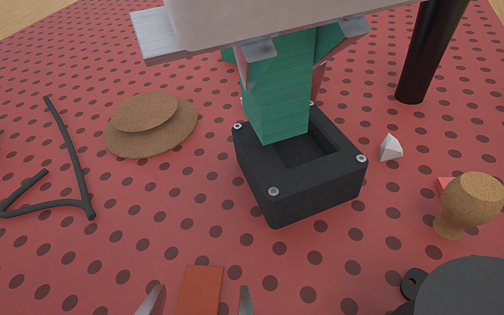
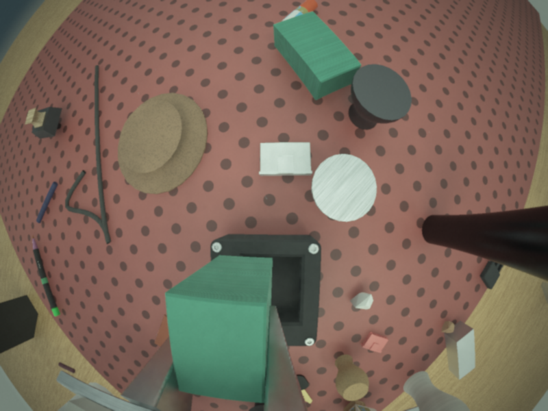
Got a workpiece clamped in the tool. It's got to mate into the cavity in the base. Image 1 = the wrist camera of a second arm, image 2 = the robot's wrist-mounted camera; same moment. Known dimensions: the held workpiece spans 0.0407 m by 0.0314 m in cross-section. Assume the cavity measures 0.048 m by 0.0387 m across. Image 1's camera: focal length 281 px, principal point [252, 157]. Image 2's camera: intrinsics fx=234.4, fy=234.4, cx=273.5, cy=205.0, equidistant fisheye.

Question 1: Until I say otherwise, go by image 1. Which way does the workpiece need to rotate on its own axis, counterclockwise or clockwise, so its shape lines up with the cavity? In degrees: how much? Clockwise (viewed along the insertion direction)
Counterclockwise, 2°
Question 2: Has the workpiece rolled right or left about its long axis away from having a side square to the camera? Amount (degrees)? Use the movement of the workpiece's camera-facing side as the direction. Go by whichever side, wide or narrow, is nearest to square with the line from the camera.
Right, 22°
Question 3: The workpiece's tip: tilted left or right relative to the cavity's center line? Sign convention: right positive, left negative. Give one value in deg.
-1
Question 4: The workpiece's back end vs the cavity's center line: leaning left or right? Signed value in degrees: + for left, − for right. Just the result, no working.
-1
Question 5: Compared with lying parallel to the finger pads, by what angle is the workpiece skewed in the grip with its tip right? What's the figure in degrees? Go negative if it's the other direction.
0
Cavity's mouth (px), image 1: [297, 136]
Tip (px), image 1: [273, 122]
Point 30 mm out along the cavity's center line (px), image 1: [298, 103]
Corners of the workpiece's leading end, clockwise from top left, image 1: [244, 112], [281, 102], [305, 133], [263, 145]
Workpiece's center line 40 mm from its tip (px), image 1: [272, 69]
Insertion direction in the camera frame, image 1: [0.09, 0.68, 0.73]
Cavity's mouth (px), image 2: [271, 292]
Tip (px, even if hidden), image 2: [245, 289]
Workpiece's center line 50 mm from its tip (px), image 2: [229, 326]
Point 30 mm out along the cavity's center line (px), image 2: [269, 310]
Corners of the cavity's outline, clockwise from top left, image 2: [242, 256], [301, 257], [299, 323], [244, 322]
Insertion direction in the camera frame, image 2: [0.04, 0.03, 1.00]
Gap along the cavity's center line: 14.8 mm
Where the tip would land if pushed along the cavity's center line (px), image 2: [248, 282]
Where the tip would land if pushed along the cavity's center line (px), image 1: [274, 137]
